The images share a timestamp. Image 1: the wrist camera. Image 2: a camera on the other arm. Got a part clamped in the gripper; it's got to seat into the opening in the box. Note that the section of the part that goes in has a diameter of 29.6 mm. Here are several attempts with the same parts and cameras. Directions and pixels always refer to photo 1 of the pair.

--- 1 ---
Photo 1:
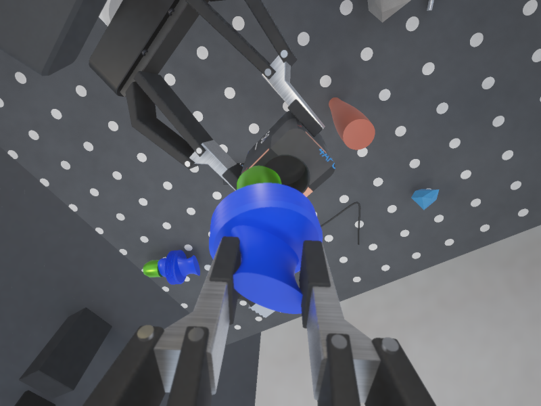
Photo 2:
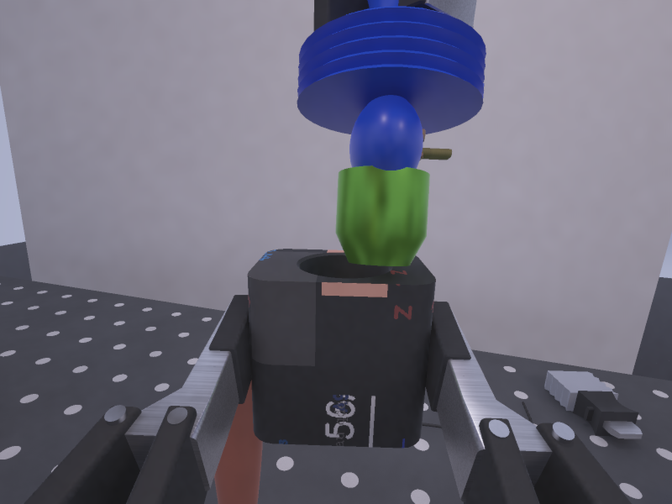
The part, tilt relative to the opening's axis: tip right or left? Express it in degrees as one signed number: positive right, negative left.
-8

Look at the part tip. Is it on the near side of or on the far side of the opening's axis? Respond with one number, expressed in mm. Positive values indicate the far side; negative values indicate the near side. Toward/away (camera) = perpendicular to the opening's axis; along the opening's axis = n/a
-1.0
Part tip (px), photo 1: (258, 178)

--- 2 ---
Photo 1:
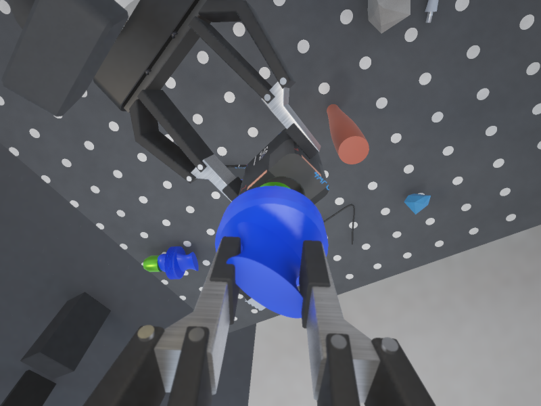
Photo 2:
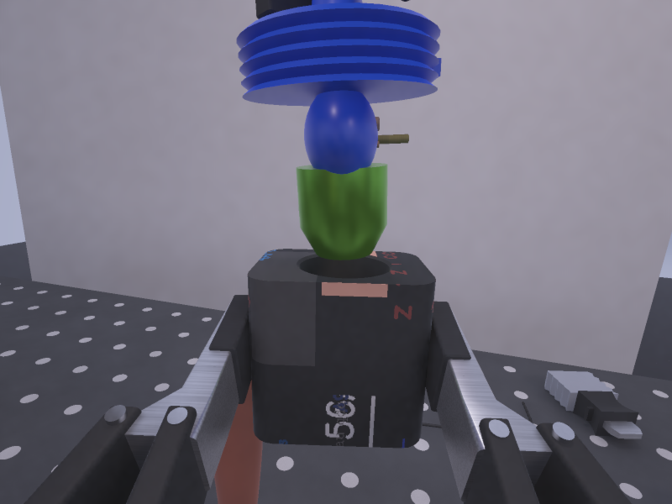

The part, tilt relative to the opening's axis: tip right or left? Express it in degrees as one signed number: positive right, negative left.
0

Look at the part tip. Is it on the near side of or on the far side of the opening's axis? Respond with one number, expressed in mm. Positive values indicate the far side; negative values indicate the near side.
-5.4
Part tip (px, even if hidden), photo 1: (274, 195)

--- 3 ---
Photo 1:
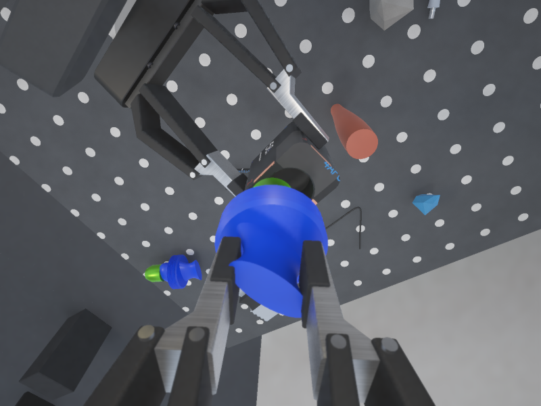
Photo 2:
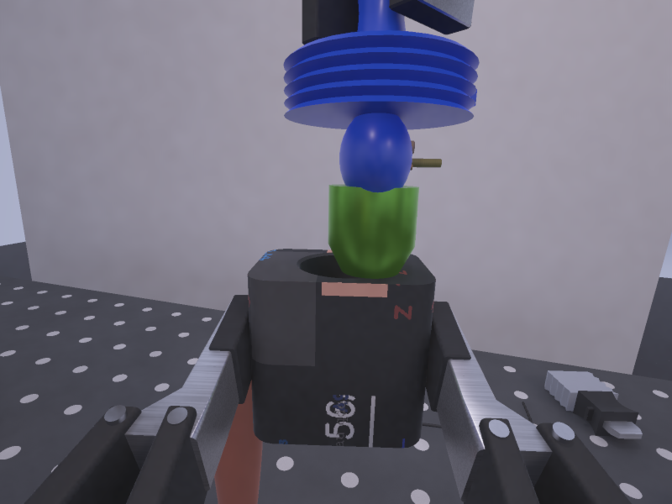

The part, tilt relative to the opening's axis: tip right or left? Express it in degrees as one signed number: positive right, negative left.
-1
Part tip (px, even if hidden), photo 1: (272, 191)
